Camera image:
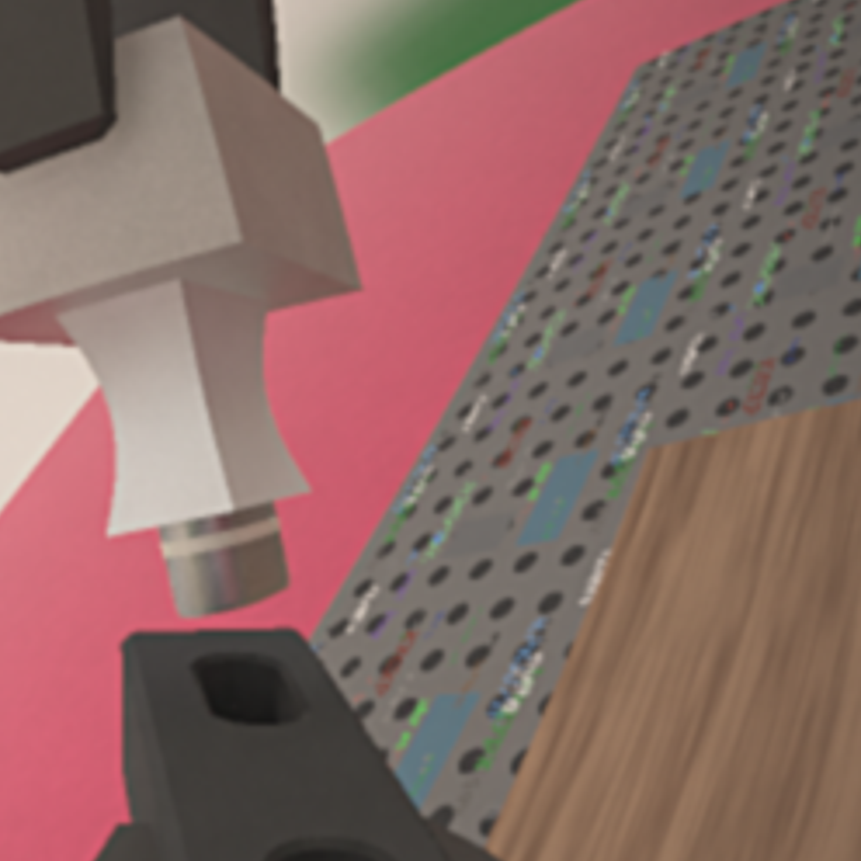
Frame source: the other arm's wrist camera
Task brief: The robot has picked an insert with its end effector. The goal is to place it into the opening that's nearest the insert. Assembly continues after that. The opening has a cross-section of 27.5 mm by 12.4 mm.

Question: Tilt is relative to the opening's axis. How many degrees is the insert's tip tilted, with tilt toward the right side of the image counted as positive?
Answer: 13°
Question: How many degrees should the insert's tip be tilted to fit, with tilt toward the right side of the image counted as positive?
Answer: -13°
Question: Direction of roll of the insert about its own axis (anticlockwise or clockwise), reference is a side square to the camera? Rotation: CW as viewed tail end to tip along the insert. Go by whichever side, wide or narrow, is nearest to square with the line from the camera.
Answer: clockwise
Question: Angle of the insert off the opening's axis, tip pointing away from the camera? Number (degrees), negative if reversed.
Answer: -11
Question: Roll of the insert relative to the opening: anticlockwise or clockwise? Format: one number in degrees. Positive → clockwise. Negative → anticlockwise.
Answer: 27
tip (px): (237, 601)
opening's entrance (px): (247, 685)
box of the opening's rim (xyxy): [196, 654, 302, 722]
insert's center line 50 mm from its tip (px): (153, 239)
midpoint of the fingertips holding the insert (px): (152, 194)
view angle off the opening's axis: 70°
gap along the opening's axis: 12.5 mm
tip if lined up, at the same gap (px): (249, 598)
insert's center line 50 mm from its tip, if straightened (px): (236, 222)
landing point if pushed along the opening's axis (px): (235, 689)
